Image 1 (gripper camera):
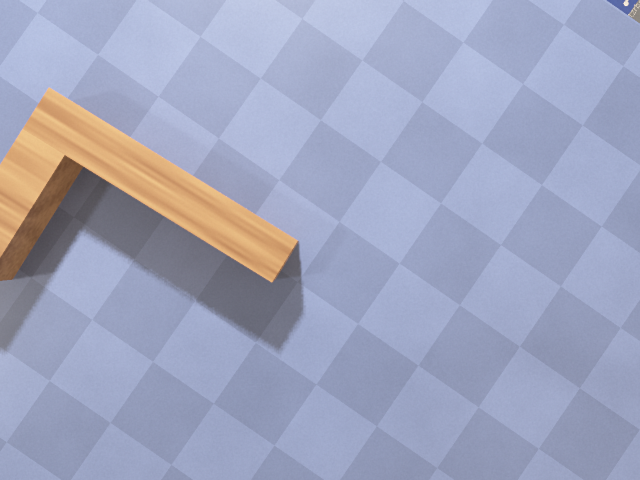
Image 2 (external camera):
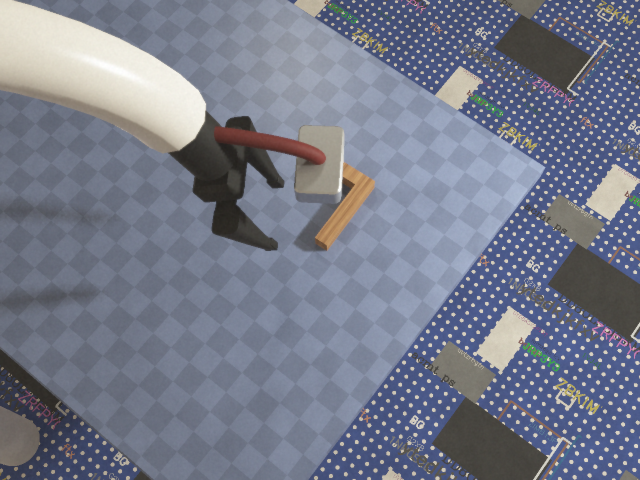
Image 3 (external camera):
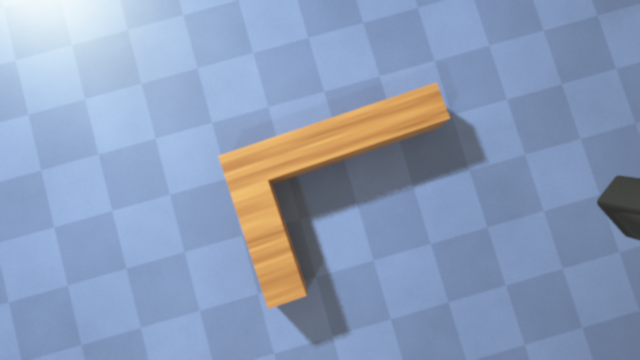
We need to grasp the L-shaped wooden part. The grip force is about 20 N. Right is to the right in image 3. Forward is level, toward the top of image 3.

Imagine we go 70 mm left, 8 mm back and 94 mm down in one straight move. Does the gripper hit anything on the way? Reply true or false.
true
